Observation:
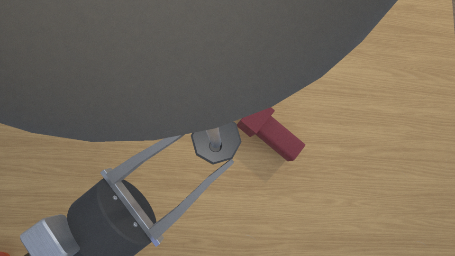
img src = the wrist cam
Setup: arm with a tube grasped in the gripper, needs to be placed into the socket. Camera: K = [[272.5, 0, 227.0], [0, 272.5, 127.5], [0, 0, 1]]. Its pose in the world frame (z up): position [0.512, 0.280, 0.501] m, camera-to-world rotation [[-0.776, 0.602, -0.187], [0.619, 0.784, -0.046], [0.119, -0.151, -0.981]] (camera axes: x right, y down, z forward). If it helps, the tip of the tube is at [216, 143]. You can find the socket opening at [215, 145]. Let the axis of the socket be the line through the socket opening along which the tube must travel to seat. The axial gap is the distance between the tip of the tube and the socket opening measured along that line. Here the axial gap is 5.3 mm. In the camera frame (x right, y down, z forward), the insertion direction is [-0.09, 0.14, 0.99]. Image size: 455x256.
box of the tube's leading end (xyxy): [211, 138, 221, 148]
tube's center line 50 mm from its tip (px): [212, 131]
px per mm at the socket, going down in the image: 1.0
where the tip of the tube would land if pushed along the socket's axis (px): [215, 143]
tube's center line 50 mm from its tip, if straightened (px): [219, 137]
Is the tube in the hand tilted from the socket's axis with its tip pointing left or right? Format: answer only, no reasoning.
right
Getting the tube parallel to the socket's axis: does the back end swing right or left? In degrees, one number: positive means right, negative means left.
6
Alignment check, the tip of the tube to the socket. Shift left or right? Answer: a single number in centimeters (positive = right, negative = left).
-0.01
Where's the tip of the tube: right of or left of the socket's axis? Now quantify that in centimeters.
right, 0.01 cm
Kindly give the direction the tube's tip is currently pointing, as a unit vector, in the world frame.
[-0.05, 0.14, -0.99]
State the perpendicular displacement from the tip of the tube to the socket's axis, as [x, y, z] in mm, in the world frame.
[1.4, 1.5, 0.0]
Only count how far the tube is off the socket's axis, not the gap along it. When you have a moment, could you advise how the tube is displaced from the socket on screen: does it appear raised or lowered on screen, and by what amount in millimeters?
Raised, 2.0 mm
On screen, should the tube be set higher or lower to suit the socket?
lower
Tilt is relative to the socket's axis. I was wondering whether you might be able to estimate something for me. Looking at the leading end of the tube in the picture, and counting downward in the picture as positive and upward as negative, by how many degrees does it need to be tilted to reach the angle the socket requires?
-6°
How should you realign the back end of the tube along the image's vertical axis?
Tilt it down
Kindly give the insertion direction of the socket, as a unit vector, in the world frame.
[-0.03, 0.01, -1.00]
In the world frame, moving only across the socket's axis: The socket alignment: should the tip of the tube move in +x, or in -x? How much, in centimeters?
+x, 0.14 cm
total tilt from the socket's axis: 8°
